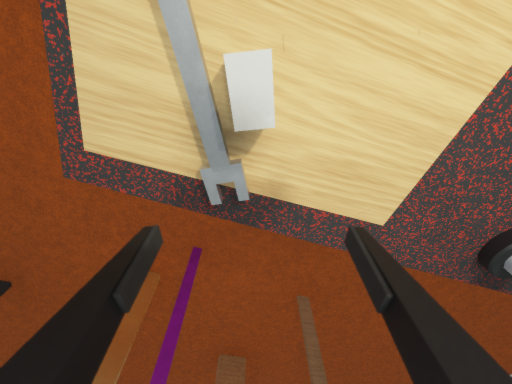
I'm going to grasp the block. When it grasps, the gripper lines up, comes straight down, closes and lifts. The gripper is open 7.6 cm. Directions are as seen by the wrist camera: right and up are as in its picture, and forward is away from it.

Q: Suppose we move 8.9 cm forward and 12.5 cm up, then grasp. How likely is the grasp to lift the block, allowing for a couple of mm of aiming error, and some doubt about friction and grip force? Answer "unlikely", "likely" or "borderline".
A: likely

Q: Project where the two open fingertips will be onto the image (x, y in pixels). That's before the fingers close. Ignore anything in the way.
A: [208, 59] and [301, 60]

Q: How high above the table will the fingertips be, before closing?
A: 1.7 cm

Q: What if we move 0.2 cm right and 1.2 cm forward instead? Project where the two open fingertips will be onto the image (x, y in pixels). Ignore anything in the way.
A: [176, 228] and [338, 228]

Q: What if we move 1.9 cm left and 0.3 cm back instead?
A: [110, 234] and [302, 235]
